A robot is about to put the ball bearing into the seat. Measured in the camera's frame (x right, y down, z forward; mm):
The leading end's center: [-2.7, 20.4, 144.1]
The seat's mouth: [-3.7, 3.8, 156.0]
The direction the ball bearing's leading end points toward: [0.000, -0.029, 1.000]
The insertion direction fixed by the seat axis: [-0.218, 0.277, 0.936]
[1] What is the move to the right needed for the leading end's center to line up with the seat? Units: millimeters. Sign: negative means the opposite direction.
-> +1

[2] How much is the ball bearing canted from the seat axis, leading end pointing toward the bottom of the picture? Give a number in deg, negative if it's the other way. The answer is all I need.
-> -18.1

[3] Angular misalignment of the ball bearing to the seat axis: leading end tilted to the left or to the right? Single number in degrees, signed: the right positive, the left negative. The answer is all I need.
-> +12.0

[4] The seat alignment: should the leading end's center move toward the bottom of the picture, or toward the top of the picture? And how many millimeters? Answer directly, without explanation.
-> 19 mm up
